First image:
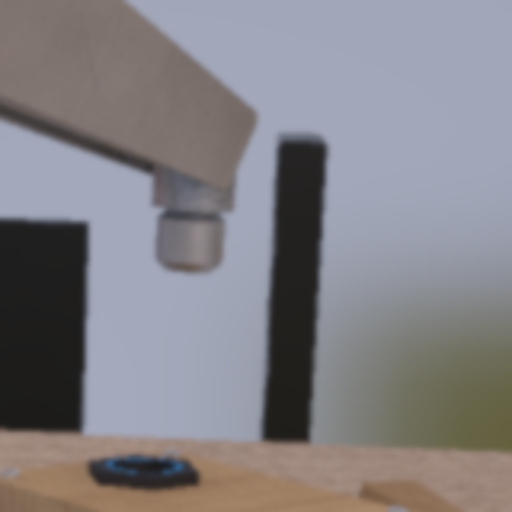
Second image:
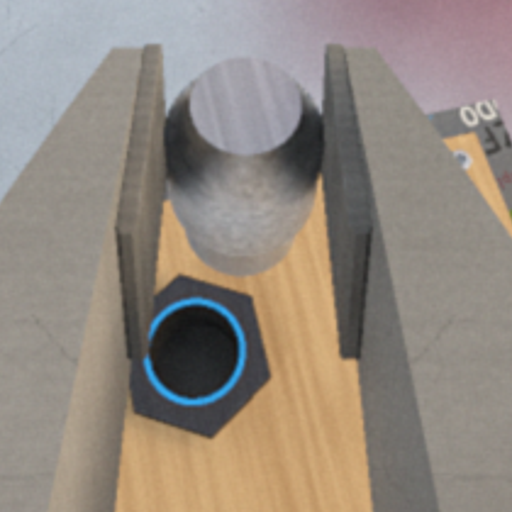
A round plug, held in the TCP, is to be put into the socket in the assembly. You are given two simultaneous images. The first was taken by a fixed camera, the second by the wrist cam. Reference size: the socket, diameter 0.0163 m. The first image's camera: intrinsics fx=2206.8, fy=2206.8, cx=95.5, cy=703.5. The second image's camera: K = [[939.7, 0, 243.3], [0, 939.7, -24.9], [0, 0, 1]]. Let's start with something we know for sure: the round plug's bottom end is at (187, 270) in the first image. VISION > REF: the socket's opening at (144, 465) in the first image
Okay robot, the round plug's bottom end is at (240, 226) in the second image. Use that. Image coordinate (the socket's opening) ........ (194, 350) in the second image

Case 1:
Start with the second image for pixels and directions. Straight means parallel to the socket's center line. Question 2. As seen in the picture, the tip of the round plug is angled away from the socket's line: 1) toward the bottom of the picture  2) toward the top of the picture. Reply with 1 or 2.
1

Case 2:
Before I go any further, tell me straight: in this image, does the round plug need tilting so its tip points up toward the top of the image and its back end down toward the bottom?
Yes

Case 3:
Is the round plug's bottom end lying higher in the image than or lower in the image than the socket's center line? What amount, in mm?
Higher, 5.3 mm

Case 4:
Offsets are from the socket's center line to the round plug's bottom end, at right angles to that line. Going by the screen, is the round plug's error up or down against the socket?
The error is up on the screen.

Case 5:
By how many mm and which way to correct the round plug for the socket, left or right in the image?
8.1 mm left

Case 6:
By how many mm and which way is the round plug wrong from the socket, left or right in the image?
8.1 mm right
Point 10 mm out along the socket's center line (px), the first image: (145, 423)
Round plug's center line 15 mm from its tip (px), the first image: (192, 203)
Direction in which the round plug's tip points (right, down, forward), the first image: [-0.06, 0.95, 0.29]
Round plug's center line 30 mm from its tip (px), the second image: (244, 124)
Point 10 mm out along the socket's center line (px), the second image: (192, 335)
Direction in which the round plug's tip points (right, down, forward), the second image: [-0.02, 0.60, 0.80]
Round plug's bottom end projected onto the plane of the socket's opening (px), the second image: (240, 319)
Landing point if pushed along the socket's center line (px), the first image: (179, 470)

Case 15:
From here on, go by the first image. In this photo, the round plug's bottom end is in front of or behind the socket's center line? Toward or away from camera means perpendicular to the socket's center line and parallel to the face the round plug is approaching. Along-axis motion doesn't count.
In front
